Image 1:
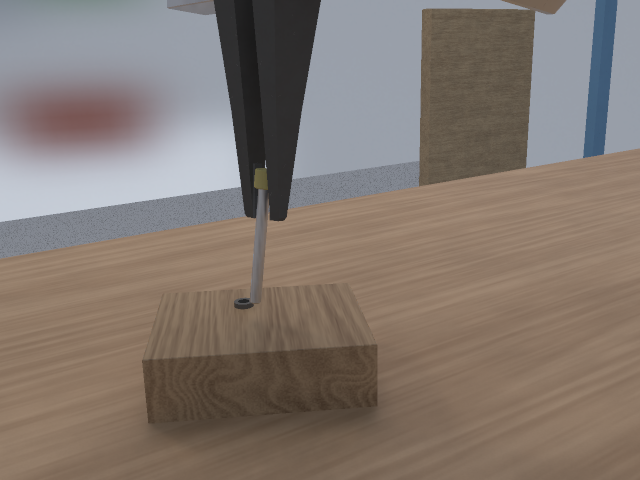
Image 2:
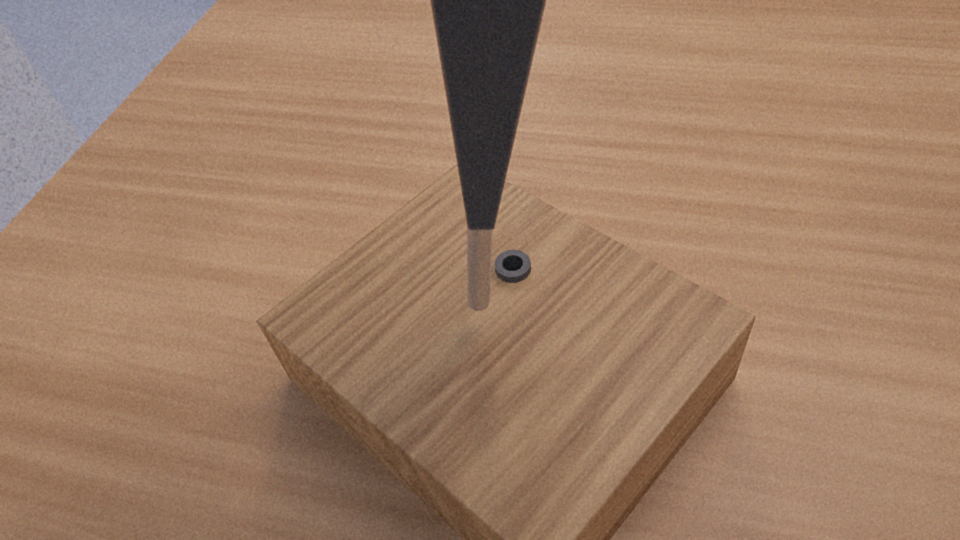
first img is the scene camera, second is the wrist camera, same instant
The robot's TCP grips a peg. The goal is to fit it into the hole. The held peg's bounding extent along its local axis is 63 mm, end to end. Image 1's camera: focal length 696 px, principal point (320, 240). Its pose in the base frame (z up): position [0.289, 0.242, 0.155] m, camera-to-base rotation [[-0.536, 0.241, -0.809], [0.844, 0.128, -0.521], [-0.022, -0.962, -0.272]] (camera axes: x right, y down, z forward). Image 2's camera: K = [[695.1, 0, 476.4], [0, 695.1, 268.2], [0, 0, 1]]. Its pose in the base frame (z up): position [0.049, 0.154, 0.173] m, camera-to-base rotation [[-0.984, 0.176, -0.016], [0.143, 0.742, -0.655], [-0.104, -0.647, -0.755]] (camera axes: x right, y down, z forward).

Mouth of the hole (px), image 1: (243, 301)
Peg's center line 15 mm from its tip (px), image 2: (479, 266)
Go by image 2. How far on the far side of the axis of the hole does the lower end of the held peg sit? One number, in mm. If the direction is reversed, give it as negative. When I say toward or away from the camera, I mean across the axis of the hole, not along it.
-16.6
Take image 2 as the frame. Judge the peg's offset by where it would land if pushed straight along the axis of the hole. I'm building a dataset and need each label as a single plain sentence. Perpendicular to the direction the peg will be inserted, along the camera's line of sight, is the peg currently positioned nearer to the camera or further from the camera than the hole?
It is positioned nearer to the camera.
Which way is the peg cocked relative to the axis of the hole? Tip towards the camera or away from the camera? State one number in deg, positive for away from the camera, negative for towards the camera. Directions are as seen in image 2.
4
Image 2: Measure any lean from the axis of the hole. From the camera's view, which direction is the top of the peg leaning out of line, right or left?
Right
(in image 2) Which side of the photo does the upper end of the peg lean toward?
The right.
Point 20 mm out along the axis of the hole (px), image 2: (507, 209)
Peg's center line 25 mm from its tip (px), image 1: (259, 251)
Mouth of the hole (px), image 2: (512, 263)
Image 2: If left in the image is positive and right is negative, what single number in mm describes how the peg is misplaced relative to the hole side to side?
+10.0 mm
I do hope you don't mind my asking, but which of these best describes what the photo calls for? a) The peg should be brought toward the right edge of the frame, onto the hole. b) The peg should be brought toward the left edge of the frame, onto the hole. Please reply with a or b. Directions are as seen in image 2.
a
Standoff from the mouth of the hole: 5.8 mm
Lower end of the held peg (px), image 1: (255, 302)
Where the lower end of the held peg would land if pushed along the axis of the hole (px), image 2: (480, 317)
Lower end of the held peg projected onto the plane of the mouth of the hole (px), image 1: (255, 314)
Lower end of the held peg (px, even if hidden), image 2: (478, 303)
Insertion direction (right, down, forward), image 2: [0.10, 0.65, 0.76]
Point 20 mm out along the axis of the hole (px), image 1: (241, 262)
